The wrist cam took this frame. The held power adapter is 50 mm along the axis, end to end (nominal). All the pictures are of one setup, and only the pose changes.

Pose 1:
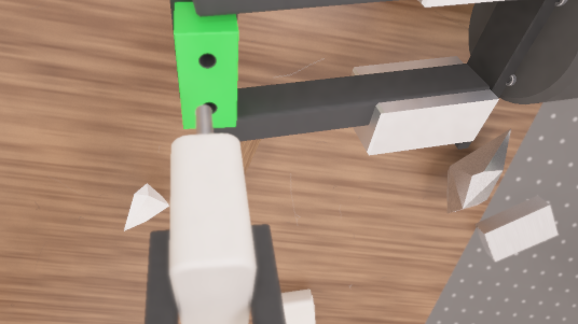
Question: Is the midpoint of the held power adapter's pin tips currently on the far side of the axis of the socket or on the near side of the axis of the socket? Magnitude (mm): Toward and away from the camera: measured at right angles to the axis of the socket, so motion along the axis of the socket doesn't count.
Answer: 0.9 mm to the near side
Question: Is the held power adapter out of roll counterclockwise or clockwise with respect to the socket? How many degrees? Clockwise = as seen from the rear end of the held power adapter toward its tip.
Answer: 0°
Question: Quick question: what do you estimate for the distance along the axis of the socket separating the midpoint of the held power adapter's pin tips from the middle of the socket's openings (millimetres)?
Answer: 23.4

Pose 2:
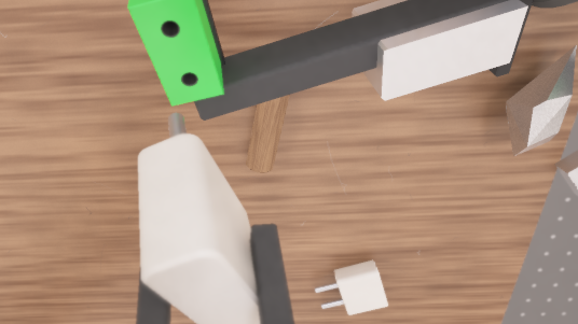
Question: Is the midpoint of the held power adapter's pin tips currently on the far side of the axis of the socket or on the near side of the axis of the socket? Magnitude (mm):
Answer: 10.1 mm to the far side
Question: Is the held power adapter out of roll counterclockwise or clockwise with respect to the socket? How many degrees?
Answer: 7° counterclockwise
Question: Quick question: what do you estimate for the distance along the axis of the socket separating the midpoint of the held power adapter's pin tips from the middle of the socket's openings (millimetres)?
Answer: 27.5

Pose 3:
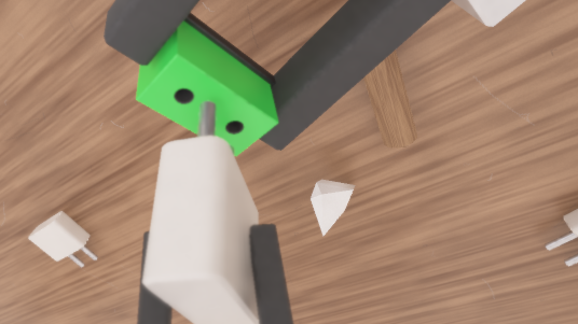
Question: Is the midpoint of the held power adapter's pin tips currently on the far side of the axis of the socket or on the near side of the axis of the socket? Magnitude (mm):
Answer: 0.5 mm to the far side
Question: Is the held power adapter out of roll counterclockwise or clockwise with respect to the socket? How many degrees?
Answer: 33° clockwise
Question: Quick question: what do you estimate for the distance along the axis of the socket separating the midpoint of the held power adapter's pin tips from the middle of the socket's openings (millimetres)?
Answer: 6.1
